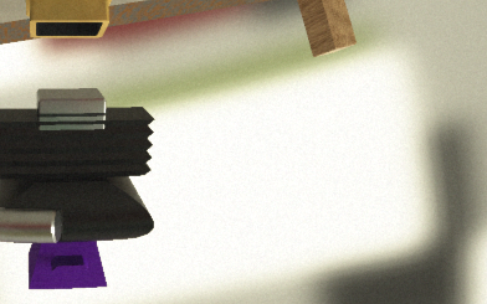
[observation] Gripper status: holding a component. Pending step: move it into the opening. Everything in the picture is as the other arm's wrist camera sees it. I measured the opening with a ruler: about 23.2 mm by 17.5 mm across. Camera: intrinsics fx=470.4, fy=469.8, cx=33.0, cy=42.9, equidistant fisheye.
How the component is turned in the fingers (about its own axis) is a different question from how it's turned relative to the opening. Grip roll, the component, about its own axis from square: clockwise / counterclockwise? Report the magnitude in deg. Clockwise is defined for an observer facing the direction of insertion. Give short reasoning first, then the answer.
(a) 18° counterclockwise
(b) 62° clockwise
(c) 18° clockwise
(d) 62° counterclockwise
Across its tip, its midline runs from (39, 93) to (100, 92)
Square in the fingers, that would run from (40, 91) to (100, 95)
So it's rolled about 18° clockwise
Answer: c
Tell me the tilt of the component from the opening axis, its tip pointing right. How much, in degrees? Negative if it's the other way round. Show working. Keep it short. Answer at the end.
Tip at (70, 93)
50 mm back along its center line: (67, 223)
If it were straight, that would be at (71, 239)
The difference has a component of 4.1 px left
At about 2.84 px/mm, that's 4.1 / 2.84 = 1.4 mm
Its rear end leans asin(1.4 / 50) = 2° that way, so its tip points right
Answer: 2
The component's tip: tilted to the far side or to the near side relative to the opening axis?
Near side
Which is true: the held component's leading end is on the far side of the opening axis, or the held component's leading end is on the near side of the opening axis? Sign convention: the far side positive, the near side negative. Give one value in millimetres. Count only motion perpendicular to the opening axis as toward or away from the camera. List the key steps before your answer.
Tip at (70, 93), opening at (68, 29)
Gap along the axis ≈ 23.6 mm
Pushed straight in, it lands at (68, 27)
Its miss has a component of 2.1 px to the near side
Scale that way ≈ 0.81 px/mm
Offset = 2.1 / 0.81 = 2.6 mm
Answer: -2.6
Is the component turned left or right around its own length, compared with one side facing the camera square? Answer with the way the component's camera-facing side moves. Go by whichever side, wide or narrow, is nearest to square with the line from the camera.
Right
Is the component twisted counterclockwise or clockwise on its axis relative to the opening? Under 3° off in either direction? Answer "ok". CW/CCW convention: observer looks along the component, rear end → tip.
ok
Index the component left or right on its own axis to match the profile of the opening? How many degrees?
Left, 1°
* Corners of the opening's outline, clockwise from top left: (35, 22), (103, 22), (96, 36), (35, 36)
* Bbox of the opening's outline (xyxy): [35, 22, 103, 36]
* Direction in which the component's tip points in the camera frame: [0.00, -0.99, -0.11]
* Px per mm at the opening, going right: 2.8
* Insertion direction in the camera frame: [0.00, -0.97, 0.26]
